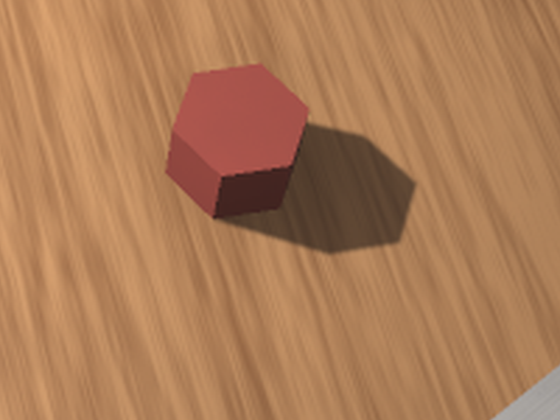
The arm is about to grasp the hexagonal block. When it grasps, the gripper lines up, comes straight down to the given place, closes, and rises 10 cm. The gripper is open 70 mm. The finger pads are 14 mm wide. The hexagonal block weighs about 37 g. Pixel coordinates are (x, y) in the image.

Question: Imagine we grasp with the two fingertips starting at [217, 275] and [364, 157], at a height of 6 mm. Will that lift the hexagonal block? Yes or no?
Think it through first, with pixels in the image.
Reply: Way in: clear.
The fingers overlap it by 23 mm from their tips.
They only catch its edge, so the first finger pushes it aside.
Answer: No
